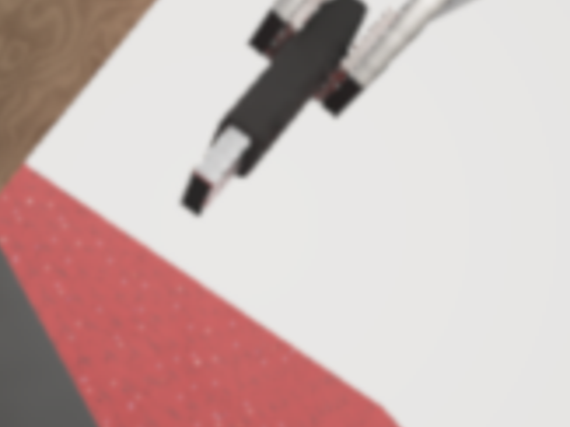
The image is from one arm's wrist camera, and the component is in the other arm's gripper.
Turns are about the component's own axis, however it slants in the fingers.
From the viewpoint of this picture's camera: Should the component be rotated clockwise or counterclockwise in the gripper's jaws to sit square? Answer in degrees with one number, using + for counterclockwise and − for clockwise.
-9
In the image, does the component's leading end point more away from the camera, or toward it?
toward
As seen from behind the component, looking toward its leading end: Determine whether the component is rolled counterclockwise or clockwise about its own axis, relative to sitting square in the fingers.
clockwise
